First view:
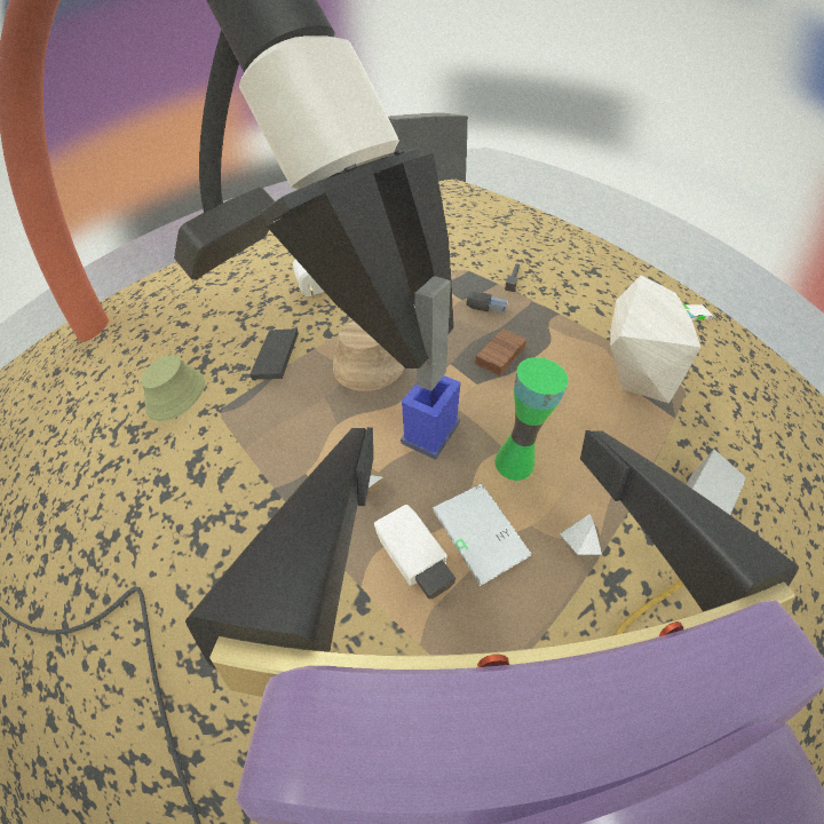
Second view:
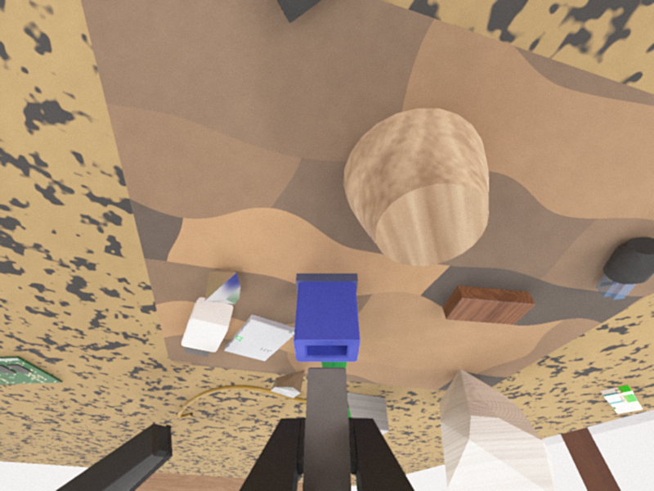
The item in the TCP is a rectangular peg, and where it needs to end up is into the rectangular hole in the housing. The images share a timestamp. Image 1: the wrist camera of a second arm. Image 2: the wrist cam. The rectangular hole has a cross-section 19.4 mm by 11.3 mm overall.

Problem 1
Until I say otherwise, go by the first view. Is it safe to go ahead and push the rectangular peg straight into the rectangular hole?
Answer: Yes. It's lined up and straight, so push it straight in.
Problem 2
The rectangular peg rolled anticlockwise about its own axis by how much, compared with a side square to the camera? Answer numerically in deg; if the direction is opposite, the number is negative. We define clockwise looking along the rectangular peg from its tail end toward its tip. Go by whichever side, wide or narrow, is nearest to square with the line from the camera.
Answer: -28
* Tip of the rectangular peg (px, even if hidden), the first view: (431, 379)
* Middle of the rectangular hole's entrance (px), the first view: (431, 391)
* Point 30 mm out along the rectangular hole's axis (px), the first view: (432, 350)
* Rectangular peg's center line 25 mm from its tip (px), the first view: (432, 343)
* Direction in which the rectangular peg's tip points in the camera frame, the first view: [0.02, 0.64, 0.77]
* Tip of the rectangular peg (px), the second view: (326, 370)
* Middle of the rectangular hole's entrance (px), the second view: (326, 351)
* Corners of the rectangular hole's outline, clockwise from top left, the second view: (306, 346), (347, 346), (346, 357), (307, 357)
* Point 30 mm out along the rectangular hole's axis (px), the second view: (326, 422)
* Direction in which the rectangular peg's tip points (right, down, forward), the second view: [0.00, -0.71, 0.71]
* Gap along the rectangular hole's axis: 9 mm
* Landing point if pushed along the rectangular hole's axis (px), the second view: (326, 351)
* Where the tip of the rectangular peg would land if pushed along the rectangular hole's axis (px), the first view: (431, 391)
